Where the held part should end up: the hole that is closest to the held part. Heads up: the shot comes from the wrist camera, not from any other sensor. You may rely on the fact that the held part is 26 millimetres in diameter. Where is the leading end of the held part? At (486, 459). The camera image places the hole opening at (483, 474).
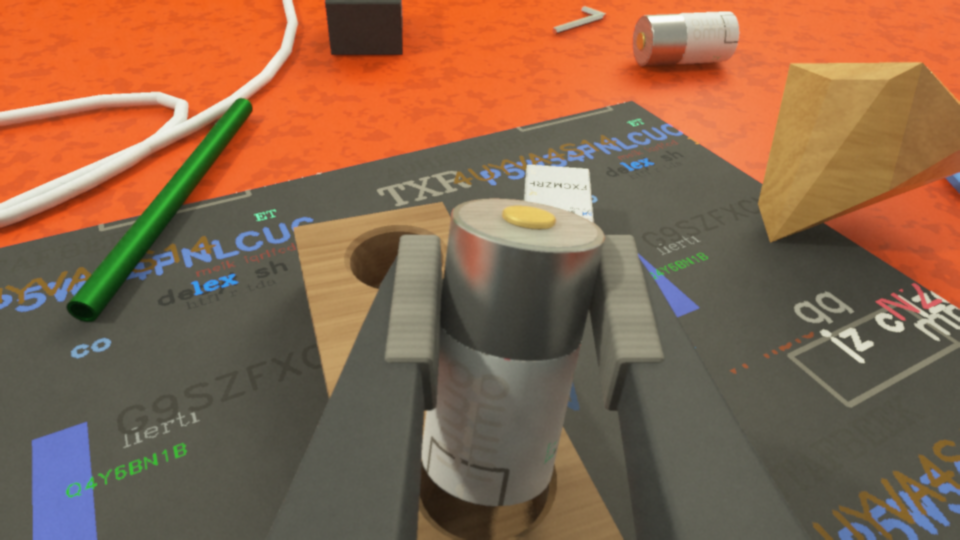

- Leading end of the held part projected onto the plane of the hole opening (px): (485, 474)
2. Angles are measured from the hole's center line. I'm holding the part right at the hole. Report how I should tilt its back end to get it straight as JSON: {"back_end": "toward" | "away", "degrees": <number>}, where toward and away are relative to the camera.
{"back_end": "toward", "degrees": 18}
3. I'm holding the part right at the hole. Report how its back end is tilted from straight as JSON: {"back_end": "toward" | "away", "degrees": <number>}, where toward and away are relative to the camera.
{"back_end": "away", "degrees": 18}
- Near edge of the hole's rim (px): (479, 538)
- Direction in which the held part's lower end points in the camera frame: [-0.13, 0.92, 0.38]
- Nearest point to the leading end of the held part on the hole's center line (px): (484, 459)
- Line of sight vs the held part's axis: 51°
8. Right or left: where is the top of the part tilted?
right
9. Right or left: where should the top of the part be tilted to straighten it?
left
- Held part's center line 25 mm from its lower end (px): (505, 349)
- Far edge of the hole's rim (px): (487, 420)
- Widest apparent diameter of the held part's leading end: 132 px
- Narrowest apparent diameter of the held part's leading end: 85 px
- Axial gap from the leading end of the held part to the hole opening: 5.4 mm
